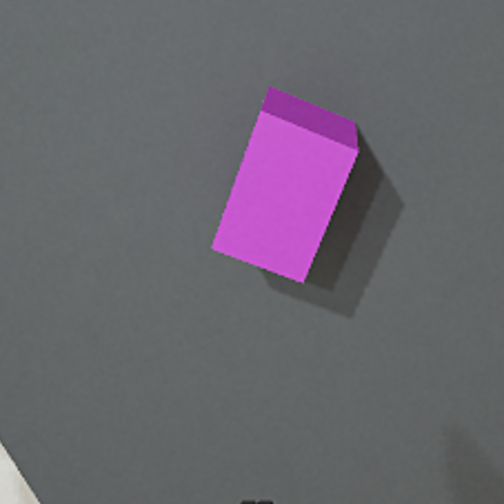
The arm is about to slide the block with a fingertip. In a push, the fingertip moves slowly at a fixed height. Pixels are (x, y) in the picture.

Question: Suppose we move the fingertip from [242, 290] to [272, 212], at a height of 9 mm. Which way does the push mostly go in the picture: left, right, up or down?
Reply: up

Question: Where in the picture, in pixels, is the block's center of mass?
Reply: [285, 183]

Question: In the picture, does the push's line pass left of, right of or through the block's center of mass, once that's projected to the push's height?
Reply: Through it

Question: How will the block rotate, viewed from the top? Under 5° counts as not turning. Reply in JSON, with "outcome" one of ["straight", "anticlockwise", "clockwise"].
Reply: {"outcome": "straight"}
